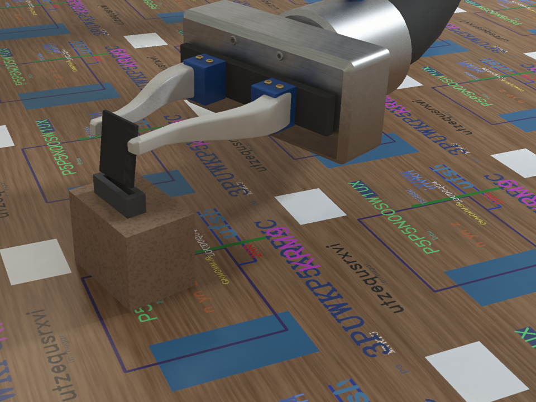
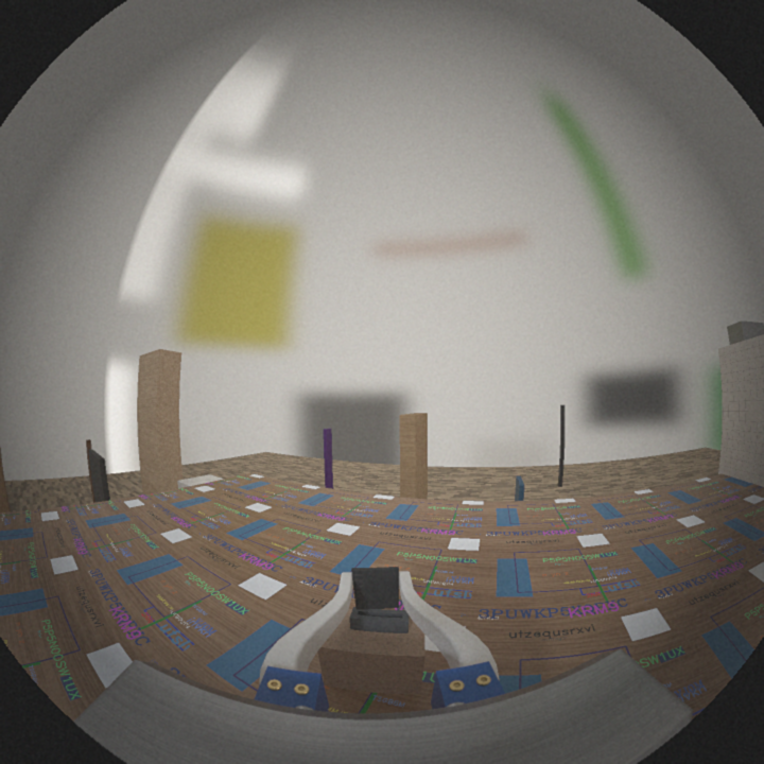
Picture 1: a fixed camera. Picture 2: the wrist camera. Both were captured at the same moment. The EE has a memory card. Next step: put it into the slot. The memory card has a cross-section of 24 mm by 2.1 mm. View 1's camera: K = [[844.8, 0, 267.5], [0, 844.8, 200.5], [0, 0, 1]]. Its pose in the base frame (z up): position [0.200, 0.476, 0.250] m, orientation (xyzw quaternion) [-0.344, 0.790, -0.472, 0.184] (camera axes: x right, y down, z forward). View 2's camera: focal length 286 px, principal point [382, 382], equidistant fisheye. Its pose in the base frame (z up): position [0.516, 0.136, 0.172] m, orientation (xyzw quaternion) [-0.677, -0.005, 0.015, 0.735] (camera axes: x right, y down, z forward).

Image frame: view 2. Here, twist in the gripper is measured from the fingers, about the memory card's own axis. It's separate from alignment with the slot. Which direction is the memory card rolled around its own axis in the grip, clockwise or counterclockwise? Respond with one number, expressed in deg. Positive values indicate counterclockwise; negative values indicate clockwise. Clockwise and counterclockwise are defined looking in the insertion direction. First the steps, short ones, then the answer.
Across its lower end, its midline runs from [356, 608] to [398, 606]
Square in the fingers, that would run from [356, 608] to [398, 606]
So it's rolled about 0°
=> 0
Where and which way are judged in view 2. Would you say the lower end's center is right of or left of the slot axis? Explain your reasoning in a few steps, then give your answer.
Lower end at [377, 608], slot at [379, 614]
Gap along the axis ≈ 3.7 mm
Pushed straight in, it lands at [377, 612]
Its miss has a component of 2.2 px left
Scale that way ≈ 1.78 px/mm
Offset = 2.2 / 1.78 = 1.2 mm
=> left
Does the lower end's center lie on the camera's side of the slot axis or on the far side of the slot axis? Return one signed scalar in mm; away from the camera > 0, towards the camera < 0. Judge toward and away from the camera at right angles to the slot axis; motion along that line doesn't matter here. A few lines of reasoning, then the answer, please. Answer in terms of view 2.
View 2: lower end at [377, 608], slot at [379, 614]
View 1: lower end at [116, 179], slot at [118, 184]
Let g be the gap along the axis, d the offset away from view 2's camera, and s the offset to the right in view 2
s ≈ -1.2 mm
In view 2 it looks 4.2 mm out along the axis: 0.74 g + 0.67 d = 4.2
In view 1 it looks 2.2 mm out along the axis: 0.88 g - 0.28 d + 0.37 s = 2.2
Solving: g = 3.7 mm, d = 2.2 mm
=> 2.2
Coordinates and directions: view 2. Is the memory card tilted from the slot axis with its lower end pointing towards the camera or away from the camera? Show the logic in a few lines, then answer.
If it were straight, the memory card would be seen about 49° from end-on
It's seen about 42° from end-on
Its back end leans 49 - 42 = 7° towards the camera, so its lower end points away from the camera
=> away
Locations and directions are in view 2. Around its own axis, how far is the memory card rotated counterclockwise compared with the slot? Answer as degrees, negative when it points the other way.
9
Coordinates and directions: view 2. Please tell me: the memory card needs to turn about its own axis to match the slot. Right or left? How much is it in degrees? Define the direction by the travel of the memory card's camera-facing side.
9° left
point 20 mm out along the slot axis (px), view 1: [116, 147]
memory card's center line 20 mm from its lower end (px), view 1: [118, 141]
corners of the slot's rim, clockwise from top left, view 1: [102, 175], [108, 173], [135, 193], [128, 195]
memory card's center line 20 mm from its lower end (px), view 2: [376, 584]
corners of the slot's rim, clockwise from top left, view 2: [357, 611], [402, 613], [402, 617], [356, 614]
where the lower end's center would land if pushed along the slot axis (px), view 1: [116, 186]
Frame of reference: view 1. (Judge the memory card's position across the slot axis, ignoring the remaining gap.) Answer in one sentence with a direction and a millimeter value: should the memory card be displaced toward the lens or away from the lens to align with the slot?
It should be displaced 2.3 mm away from the lens.
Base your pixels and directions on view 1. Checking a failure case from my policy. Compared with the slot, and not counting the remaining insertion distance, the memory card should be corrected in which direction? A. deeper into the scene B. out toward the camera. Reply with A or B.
A
